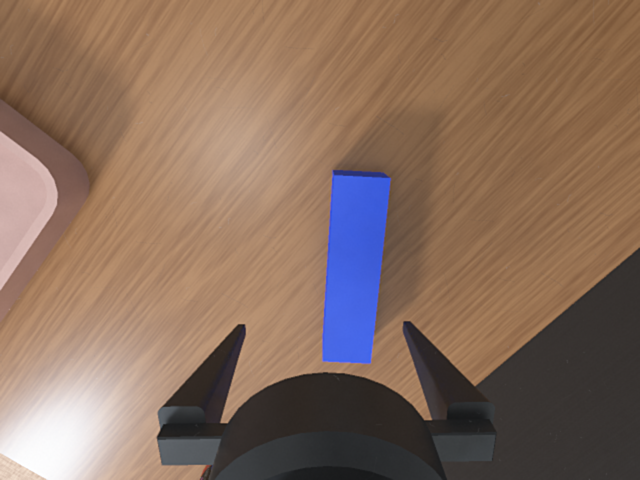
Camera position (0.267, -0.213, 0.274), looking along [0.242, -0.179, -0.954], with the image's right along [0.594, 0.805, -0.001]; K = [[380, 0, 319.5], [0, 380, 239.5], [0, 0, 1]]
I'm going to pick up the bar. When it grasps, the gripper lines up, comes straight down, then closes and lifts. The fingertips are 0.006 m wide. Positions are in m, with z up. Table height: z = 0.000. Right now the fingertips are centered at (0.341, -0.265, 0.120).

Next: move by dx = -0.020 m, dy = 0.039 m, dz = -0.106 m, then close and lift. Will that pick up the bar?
Yes.

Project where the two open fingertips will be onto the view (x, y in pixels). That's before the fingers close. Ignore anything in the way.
(299, 199) and (402, 197)

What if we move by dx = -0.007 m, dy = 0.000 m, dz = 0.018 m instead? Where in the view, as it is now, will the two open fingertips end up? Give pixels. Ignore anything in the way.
(225, 339) and (402, 336)

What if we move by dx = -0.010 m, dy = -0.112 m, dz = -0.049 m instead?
(112, 369) and (227, 367)

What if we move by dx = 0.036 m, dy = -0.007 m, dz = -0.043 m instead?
(288, 340) and (409, 338)

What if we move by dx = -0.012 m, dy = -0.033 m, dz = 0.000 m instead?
(175, 347) and (329, 344)

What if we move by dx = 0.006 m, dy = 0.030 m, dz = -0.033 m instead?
(308, 275) and (444, 272)

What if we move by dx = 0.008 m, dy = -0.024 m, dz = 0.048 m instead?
(182, 450) and (384, 447)

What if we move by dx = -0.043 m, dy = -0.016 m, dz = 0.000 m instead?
(155, 277) and (319, 274)

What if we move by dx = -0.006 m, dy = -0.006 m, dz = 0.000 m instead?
(227, 326) and (383, 324)
